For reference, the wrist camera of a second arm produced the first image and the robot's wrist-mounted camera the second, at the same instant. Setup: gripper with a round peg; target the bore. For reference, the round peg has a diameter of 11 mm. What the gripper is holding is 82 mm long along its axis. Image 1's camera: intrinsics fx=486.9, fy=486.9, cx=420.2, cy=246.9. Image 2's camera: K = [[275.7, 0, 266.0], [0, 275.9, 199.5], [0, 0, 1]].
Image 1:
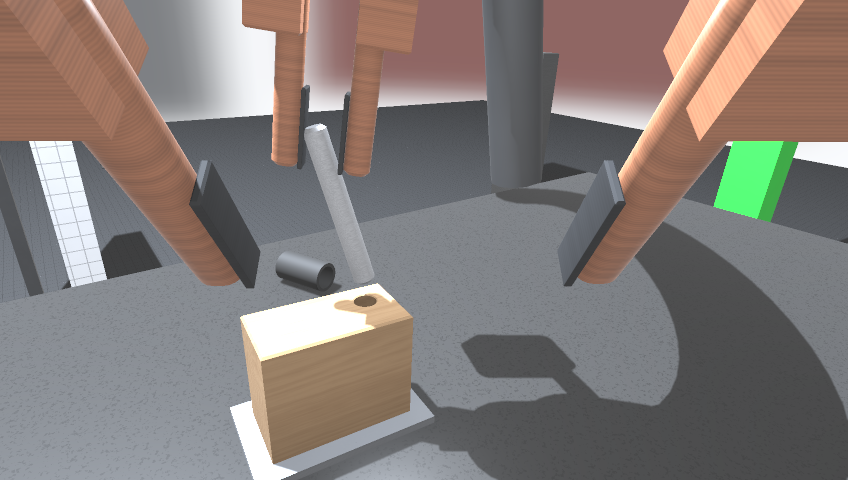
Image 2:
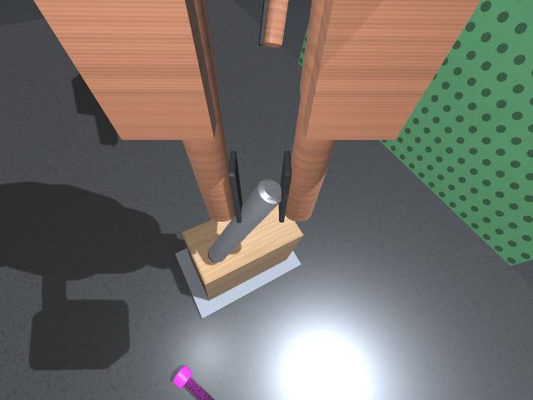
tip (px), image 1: (365, 280)
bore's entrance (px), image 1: (365, 300)
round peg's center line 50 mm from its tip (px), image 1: (335, 191)
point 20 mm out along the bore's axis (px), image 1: (364, 265)
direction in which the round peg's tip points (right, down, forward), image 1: [0.24, 0.87, 0.42]
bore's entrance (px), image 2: (217, 253)
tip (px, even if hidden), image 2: (216, 254)
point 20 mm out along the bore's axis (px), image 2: (216, 242)
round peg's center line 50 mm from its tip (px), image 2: (244, 221)
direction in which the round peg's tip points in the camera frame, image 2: [-0.41, 0.46, 0.79]
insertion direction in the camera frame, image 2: [-0.14, 0.48, 0.87]
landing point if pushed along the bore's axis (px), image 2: (216, 258)
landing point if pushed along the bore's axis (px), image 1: (365, 296)
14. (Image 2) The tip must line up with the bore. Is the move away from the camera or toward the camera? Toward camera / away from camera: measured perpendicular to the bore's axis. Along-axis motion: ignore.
away
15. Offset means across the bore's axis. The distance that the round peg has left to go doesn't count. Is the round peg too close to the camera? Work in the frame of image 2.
Yes.
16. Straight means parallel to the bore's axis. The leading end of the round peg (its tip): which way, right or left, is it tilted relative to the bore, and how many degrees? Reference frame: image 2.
Left, 16°
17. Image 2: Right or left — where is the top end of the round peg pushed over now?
It is pushed over to the right.
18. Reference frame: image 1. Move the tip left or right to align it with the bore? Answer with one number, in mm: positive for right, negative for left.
-0.2
